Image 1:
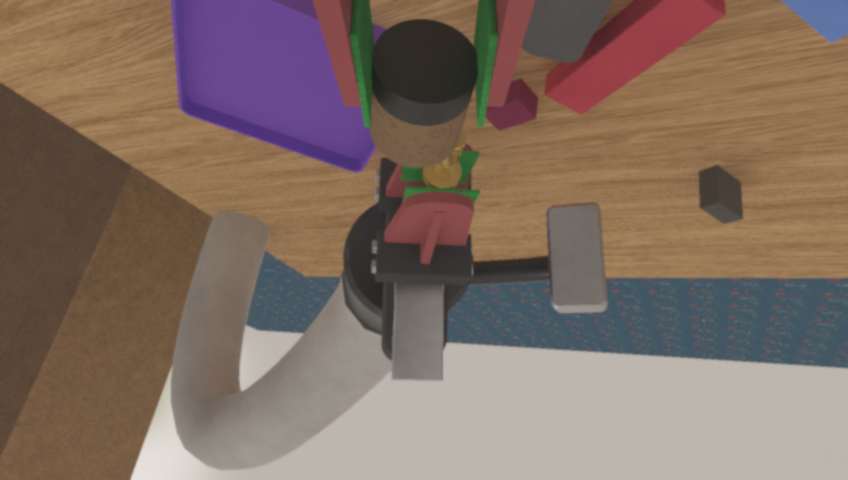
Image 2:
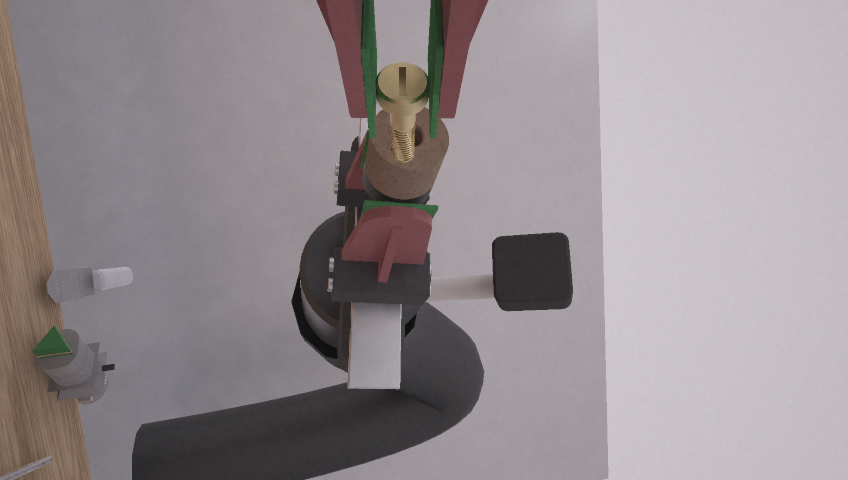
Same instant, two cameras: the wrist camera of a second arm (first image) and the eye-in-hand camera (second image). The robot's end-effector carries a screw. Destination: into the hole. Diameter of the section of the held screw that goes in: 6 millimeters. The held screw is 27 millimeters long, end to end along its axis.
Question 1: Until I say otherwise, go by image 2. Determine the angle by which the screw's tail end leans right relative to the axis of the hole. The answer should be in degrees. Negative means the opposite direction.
-9
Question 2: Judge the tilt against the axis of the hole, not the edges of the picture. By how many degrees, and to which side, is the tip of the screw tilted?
9° to the right
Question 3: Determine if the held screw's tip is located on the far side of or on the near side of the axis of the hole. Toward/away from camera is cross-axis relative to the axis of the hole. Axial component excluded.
near side
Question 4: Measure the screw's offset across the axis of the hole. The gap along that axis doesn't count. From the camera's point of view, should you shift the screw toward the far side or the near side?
The far side
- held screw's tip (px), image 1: (455, 138)
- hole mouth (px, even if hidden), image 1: (415, 128)
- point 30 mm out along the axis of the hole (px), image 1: (405, 188)
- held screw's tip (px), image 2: (402, 153)
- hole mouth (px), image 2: (410, 135)
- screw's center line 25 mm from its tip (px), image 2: (402, 86)
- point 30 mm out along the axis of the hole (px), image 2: (432, 57)
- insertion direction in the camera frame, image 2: [-0.19, 0.41, 0.89]
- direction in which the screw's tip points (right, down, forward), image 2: [-0.03, 0.42, 0.91]
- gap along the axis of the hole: 8 mm
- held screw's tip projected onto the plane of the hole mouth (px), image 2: (398, 169)
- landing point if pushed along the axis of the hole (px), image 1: (460, 120)
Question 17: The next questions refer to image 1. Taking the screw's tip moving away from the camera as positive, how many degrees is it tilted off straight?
-9°
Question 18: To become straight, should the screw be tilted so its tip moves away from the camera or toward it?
It should be tilted so its tip moves away from the camera.
